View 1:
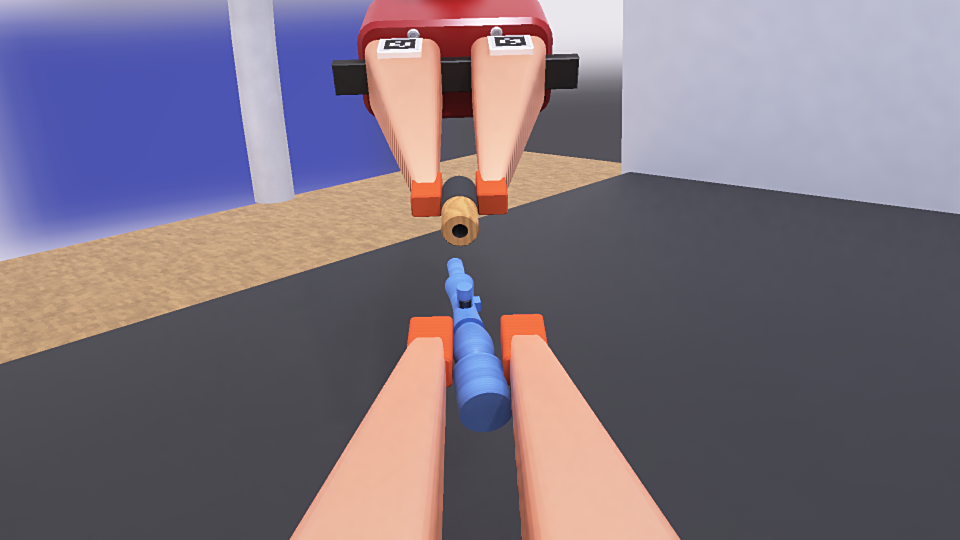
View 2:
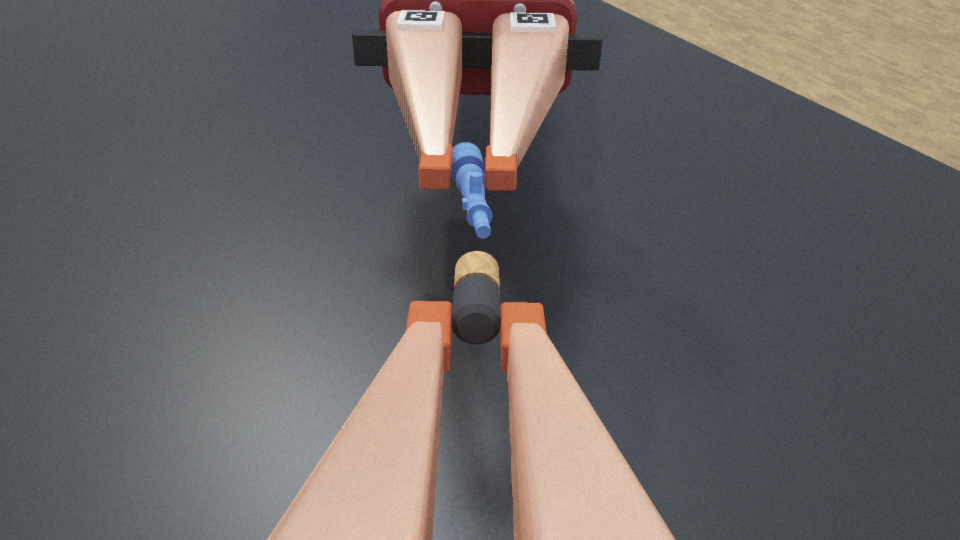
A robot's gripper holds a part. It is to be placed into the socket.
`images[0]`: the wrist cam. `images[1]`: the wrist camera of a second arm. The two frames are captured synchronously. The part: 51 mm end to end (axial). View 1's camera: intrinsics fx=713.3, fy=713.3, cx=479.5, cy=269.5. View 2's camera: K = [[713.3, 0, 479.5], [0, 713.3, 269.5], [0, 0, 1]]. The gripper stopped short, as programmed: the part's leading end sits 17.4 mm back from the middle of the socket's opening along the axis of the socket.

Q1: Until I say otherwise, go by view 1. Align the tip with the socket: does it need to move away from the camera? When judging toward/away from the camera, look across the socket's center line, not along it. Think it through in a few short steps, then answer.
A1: View 1: tip at x=454, y=264, socket at x=460, y=231
View 2: tip at x=483, y=232, socket at x=477, y=269
Let g be the gap along the axis, d the offset away from view 1's camera, and s the offset to the right in view 1
s ≈ -1.5 mm
In view 1 it looks 8.2 mm out along the axis: 0.52 g + 0.85 d + 0.01 s = 8.2
In view 2 it looks 9.5 mm out along the axis: 0.5 g - 0.87 d - 0.02 s = 9.5
Solving: g = 17.3 mm, d = -0.9 mm
So: yes

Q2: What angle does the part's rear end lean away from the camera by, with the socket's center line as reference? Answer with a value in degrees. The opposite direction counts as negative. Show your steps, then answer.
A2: Tip at x=454, y=264
50 mm back along its center line: x=485, y=407
If it were straight, that would be at x=456, y=410
The difference has a component of 1.3 px toward the camera
At about 3.76 px/mm, that's 1.3 / 3.76 = 0.3 mm
Its rear end leans asin(0.3 / 50) = 0° that way
So: 0

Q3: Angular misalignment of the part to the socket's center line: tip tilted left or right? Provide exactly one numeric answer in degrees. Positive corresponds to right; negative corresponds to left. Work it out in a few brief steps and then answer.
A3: Tip at x=454, y=264
50 mm back along its center line: x=485, y=407
If it were straight, that would be at x=456, y=410
The difference has a component of 29.1 px right
At about 5.25 px/mm, that's 29.1 / 5.25 = 5.5 mm
Its rear end leans asin(5.5 / 50) = 6° that way, so its tip points left
So: -6

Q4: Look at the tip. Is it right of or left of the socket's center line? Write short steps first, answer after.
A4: Tip at x=454, y=264, socket at x=460, y=231
Gap along the axis ≈ 17.4 mm
Pushed straight in, it lands at x=454, y=228
Its miss has a component of 5.6 px left
Scale that way ≈ 3.73 px/mm
Offset = 5.6 / 3.73 = 1.5 mm
So: left
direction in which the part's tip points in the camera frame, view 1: [-0.15, -0.55, 0.82]
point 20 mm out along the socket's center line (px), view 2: x=477, y=230
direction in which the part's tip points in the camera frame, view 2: [0.11, 0.50, -0.86]
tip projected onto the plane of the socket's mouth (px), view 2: x=483, y=265
